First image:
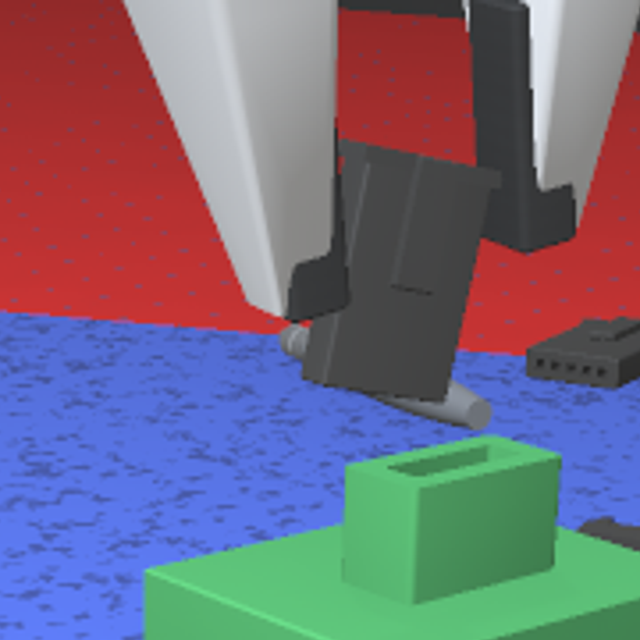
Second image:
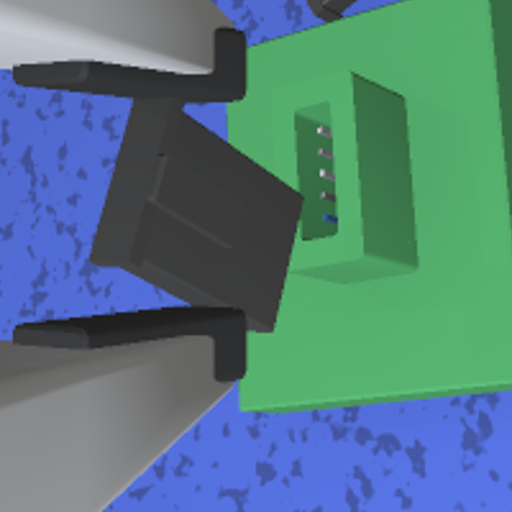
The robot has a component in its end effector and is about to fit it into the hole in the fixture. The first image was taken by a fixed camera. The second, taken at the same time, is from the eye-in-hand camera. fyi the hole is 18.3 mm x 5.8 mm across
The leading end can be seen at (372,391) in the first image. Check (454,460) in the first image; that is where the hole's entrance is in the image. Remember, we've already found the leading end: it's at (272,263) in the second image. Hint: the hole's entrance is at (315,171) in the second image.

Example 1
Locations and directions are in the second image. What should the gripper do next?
Swing the component's back end 12° toward the bottom of the picture and 5° to the near side, pivoting on its leading end. Twist it 10° counterclockwise, as seen from its back end. Shift the component 12.8 mm toward the top of the picture and 4.8 mm to the far side. Then guide it straight in.
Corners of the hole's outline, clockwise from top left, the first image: (384,467), (490,444), (523,453), (416,477)
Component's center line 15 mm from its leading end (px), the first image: (399,262)
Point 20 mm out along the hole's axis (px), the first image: (463,295)
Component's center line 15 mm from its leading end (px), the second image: (199,218)
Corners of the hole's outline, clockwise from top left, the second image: (293,109), (329,100), (338,235), (301,242)
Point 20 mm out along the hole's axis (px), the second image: (224,140)
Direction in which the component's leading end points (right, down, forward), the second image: [0.57, 0.38, 0.73]
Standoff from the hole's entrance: 10.3 mm
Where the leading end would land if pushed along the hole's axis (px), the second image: (318,273)
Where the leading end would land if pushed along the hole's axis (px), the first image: (369,477)

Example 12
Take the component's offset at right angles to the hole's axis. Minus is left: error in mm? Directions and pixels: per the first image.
-10.2 mm

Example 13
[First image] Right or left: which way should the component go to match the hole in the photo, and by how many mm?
Right, 10.2 mm
